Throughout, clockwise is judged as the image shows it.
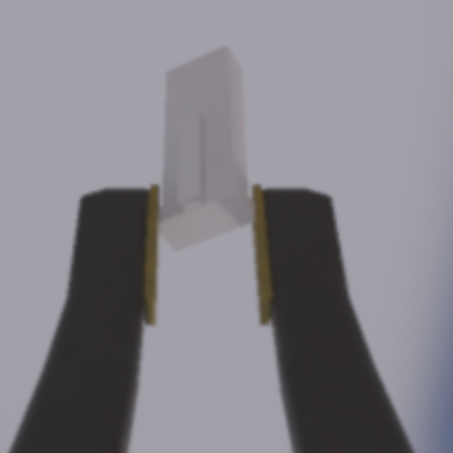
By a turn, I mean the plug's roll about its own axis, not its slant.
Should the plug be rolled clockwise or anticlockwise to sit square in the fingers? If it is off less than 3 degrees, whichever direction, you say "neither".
clockwise
